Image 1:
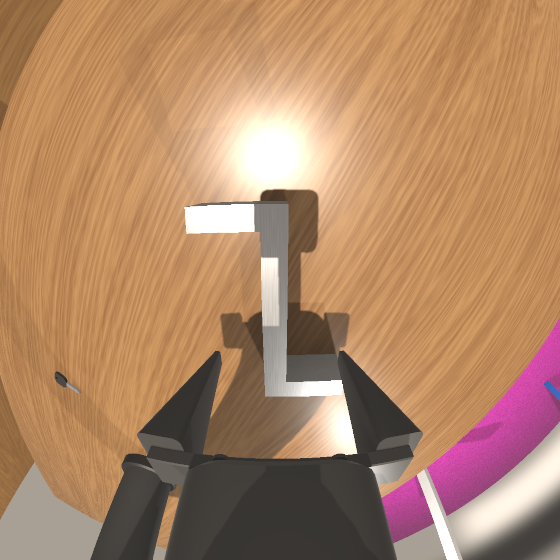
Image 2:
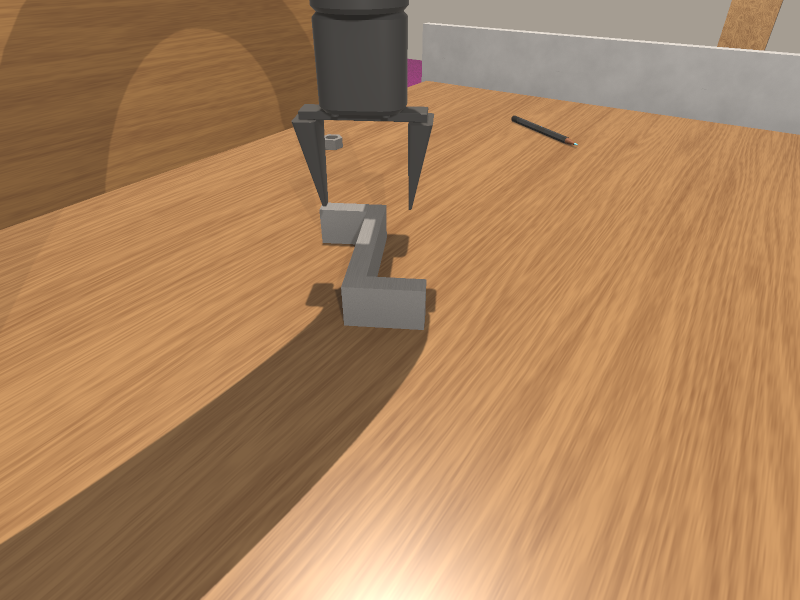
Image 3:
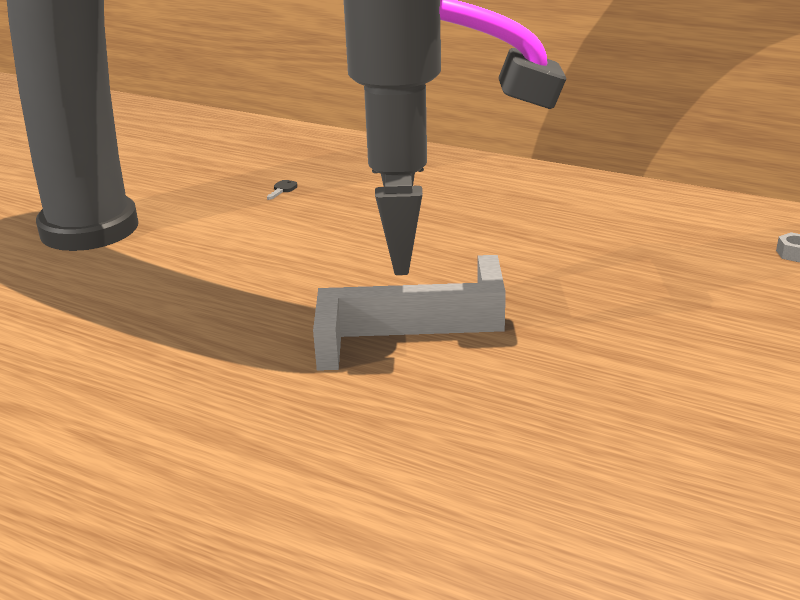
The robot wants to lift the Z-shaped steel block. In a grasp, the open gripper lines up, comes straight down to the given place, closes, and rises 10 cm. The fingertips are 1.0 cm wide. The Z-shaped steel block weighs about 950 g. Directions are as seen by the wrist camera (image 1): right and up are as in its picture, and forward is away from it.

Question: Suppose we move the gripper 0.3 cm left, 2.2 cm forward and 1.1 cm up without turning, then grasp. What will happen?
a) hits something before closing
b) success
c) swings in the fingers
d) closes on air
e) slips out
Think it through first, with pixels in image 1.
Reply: Open fingertips: [223, 330] and [326, 330]
Their height above the table: 4.3 cm
Way in: clear.
Between the pads: nothing. They close 0.9 cm short of it.
Answer: d

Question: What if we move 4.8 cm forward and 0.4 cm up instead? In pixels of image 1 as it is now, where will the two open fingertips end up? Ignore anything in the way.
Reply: [235, 333] and [324, 332]

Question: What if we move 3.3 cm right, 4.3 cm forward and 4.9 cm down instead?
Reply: [282, 403] and [365, 398]

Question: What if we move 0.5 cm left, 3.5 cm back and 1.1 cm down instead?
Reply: [193, 403] and [342, 404]

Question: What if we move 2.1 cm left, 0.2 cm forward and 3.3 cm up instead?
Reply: [184, 295] and [300, 295]
